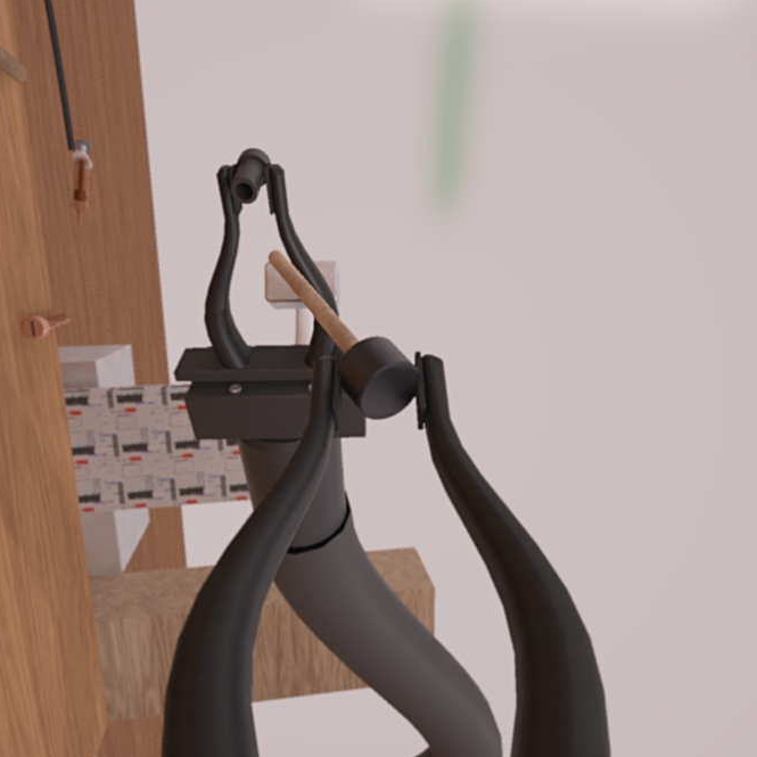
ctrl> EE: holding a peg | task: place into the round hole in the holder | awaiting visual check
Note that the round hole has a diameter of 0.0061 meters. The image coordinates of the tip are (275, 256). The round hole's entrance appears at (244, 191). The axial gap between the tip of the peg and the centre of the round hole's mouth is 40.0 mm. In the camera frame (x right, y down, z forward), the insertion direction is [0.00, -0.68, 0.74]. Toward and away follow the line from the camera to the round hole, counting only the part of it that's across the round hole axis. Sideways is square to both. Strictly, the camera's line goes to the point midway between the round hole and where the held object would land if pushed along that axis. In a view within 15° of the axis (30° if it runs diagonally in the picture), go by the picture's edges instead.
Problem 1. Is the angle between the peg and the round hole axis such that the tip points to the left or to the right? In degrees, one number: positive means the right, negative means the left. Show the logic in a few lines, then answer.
Tip at (275, 256)
50 mm back along its center line: (352, 347)
If it were straight, that would be at (246, 369)
The difference has a component of 92.6 px to the right
At about 4.45 px/mm, that's 92.6 / 4.45 = 20.8 mm
Its tail end leans asin(20.8 / 50) = 25° that way, so its tip points to the left
So: -25
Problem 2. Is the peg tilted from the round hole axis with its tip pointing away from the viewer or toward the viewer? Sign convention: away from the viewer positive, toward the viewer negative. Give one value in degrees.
14
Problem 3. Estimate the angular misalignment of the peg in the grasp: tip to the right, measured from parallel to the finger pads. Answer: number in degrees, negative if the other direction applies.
-28
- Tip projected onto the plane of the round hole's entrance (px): (290, 197)
